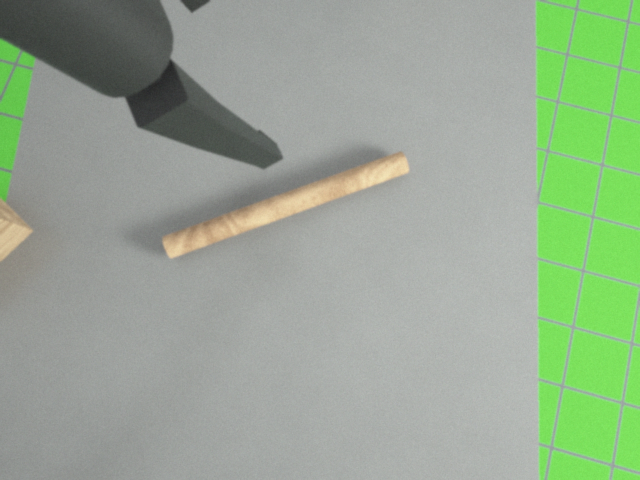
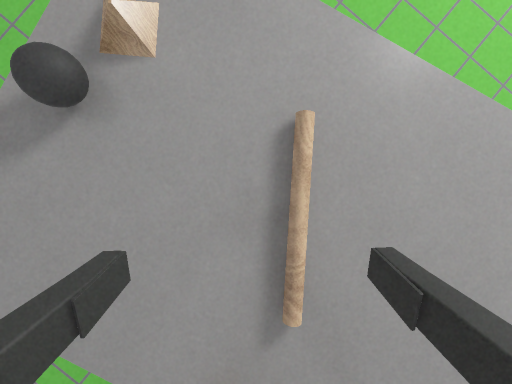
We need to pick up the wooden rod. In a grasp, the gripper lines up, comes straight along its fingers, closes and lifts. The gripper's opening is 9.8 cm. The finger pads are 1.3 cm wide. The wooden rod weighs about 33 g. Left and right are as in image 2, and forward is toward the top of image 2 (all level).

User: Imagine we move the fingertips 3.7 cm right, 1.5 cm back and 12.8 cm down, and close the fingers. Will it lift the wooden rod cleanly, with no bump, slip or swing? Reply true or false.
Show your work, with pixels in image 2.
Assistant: Open fingertips: (237, 237) and (337, 236)
Their height above the table: 0.9 cm
Way in: clear.
The fingers overlap it by 1.2 cm from their tips.
Width at the pads: 2.0 cm
Once gripped, the pads press on it about 5° from head-on.
Weight: about 33 g
Center of mass: (298, 217)
The pads can hold that.
Answer: true

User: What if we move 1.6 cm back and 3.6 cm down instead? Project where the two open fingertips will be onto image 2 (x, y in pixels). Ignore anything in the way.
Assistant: (163, 273) and (335, 271)
